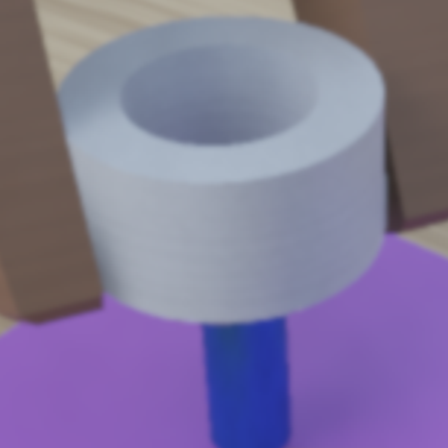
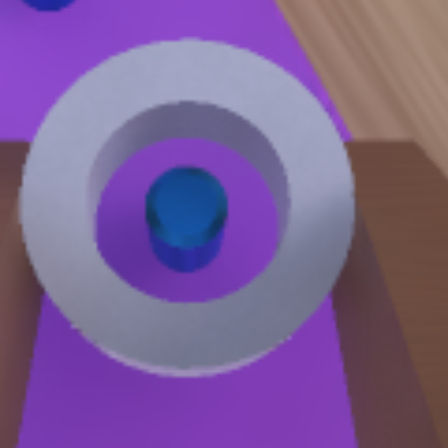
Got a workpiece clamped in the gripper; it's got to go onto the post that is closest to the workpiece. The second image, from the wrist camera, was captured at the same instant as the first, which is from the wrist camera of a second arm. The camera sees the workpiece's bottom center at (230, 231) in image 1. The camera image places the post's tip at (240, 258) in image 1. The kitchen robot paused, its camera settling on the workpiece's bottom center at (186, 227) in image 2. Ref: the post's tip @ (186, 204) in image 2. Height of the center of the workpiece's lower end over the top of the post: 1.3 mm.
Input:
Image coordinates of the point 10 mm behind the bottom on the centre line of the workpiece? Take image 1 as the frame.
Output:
(222, 128)
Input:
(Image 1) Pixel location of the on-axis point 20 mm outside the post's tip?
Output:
(227, 45)
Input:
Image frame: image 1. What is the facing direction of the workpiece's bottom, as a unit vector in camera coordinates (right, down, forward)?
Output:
[-0.01, 0.79, 0.62]
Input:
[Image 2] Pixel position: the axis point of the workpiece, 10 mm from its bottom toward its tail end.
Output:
(187, 208)
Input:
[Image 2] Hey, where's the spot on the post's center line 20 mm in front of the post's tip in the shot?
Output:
(186, 160)
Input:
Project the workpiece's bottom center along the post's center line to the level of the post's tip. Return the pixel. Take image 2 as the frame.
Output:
(186, 229)
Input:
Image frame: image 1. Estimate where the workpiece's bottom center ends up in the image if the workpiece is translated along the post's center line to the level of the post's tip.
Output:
(230, 244)
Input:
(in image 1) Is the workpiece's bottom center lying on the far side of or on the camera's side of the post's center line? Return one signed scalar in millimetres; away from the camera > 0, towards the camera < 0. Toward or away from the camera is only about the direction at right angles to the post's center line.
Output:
2.1
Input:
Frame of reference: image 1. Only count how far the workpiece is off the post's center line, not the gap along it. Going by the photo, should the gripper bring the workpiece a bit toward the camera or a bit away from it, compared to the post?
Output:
A bit toward the camera, 2.1 mm.
